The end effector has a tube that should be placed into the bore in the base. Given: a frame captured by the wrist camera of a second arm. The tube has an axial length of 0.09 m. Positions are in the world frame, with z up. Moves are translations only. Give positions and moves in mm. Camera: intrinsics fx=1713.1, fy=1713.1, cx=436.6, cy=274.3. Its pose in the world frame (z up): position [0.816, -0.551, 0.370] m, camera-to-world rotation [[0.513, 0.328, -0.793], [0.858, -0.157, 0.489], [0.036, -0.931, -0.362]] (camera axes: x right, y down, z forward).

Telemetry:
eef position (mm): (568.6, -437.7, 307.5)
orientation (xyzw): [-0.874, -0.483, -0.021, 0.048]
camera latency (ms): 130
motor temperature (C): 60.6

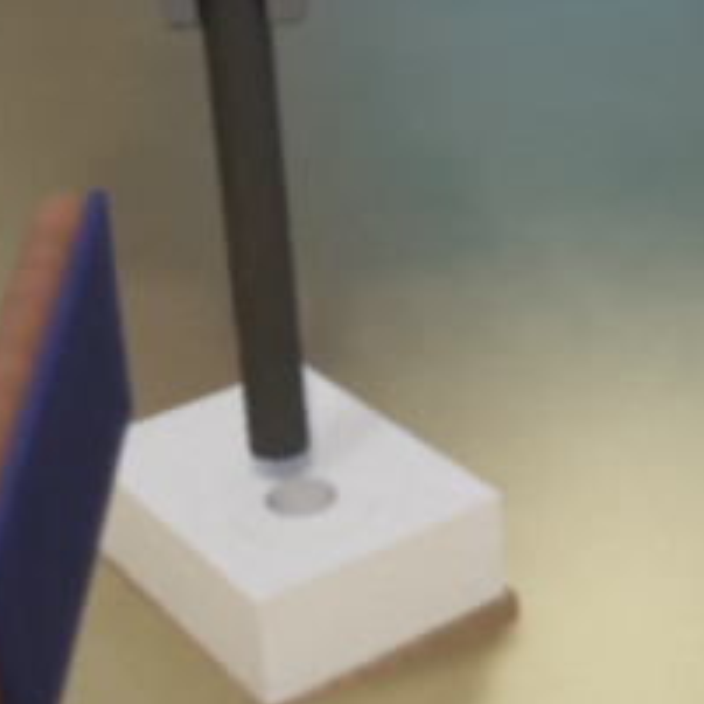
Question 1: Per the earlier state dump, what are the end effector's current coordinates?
(568.6, -437.7, 307.5)

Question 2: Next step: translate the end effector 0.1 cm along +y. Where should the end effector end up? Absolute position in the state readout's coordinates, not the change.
(568.6, -436.7, 307.5)
